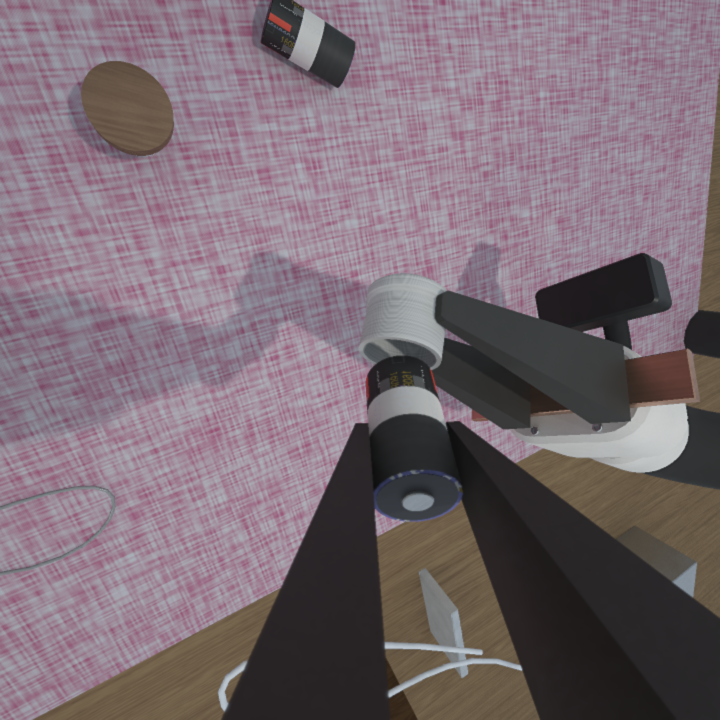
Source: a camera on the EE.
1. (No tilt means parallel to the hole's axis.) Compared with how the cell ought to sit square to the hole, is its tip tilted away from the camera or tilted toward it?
Away from the camera

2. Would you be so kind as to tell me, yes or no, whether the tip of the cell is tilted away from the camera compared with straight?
Yes

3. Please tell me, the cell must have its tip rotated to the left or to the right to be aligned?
To the right.

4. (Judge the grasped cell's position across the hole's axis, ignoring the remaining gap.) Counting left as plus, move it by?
1.6 mm

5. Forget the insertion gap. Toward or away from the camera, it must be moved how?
Toward the camera

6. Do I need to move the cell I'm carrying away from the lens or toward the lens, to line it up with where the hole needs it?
I need to move it toward the lens.
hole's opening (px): (399, 356)
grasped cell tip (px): (399, 381)
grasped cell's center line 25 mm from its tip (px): (406, 431)
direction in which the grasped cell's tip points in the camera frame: [-0.03, -0.62, 0.79]
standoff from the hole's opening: 9.1 mm
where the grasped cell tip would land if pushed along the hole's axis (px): (402, 359)
